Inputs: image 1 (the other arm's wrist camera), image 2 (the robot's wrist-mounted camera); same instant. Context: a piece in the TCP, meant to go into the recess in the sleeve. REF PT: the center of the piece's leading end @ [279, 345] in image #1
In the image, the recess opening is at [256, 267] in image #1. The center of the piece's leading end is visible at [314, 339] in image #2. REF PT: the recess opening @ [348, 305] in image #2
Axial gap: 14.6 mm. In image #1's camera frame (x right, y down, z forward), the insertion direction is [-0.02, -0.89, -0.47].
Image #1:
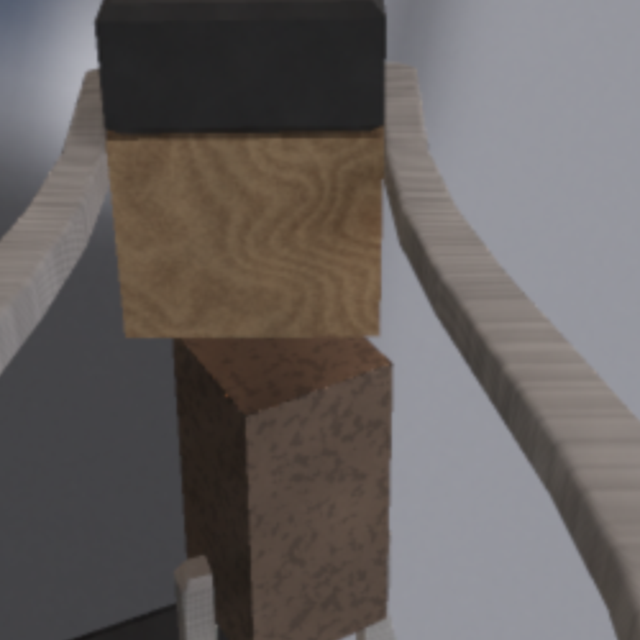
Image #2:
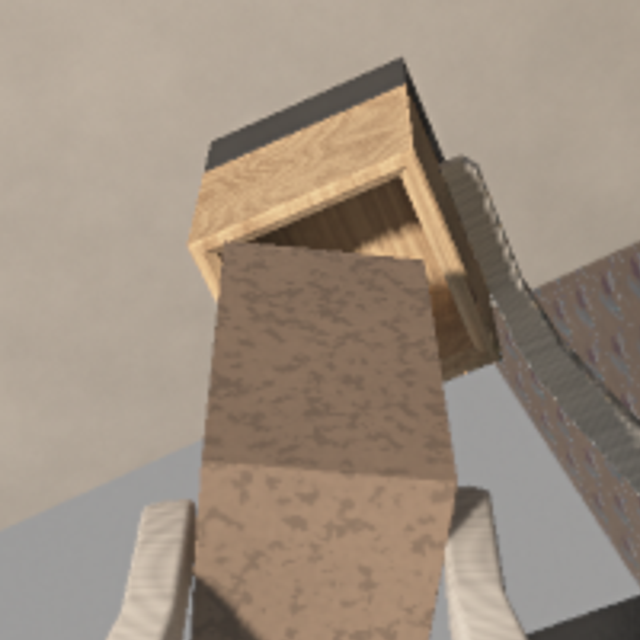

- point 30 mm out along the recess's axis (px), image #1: [263, 454]
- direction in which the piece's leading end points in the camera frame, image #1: [-0.02, -0.91, -0.42]
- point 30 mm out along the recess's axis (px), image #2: [348, 424]
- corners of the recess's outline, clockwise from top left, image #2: [216, 257], [400, 179], [475, 351], [300, 420]
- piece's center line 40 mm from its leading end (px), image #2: [317, 548]
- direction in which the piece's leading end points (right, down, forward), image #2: [-0.03, -0.59, 0.81]
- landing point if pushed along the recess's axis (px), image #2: [316, 287]
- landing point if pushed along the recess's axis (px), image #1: [277, 251]
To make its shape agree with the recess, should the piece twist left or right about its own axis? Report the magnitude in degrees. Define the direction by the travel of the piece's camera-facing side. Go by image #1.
left, 30°
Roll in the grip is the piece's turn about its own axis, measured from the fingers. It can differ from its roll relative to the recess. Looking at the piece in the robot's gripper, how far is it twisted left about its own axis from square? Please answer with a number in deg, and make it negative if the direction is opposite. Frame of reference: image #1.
-10
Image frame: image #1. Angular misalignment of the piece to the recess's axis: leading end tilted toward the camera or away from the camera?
away
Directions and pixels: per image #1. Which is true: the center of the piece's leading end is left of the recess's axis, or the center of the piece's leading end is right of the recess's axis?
right
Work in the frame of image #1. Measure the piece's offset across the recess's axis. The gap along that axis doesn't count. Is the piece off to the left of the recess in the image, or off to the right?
It's off to the right.
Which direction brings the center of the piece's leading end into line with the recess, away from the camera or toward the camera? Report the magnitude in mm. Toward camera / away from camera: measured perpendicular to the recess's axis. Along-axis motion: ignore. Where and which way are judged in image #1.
toward, 3.5 mm
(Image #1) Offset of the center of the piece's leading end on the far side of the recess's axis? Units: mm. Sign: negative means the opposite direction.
+3.5
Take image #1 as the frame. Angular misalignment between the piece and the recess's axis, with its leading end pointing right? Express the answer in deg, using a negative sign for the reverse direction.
0
